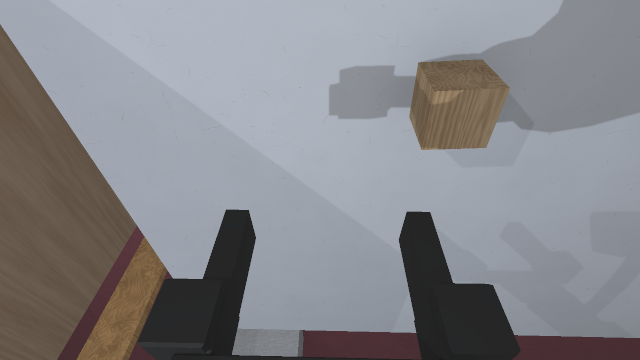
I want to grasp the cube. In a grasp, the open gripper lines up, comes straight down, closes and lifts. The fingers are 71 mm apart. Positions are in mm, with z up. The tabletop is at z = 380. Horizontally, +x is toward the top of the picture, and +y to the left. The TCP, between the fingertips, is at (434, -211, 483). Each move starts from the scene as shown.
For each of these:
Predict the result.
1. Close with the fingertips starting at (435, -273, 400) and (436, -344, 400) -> A finger hits the cube on the way in.
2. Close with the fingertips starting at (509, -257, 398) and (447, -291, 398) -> A finger hits the cube on the way in.
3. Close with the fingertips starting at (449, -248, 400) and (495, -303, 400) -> A finger catches its edge, and pushes it aside.
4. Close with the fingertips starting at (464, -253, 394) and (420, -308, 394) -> It slips out as the fingers close.
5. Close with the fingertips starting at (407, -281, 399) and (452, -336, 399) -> It slips out as the fingers close.
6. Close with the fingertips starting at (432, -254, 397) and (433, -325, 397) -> It's held firmly, and lifts cleanly.
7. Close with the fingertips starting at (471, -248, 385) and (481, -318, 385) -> It's held firmly, and lifts cleanly.
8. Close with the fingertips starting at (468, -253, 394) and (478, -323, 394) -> It's held firmly, and lifts cleanly.
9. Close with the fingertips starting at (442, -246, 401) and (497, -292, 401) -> It slips out as the fingers close.
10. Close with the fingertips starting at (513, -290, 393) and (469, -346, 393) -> The fingers miss it, and close on air.
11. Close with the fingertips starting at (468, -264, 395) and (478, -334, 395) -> It's held firmly, and lifts cleanly.
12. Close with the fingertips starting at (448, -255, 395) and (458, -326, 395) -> It's held firmly, and lifts cleanly.
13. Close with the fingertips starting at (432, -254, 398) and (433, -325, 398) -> It's held firmly, and lifts cleanly.
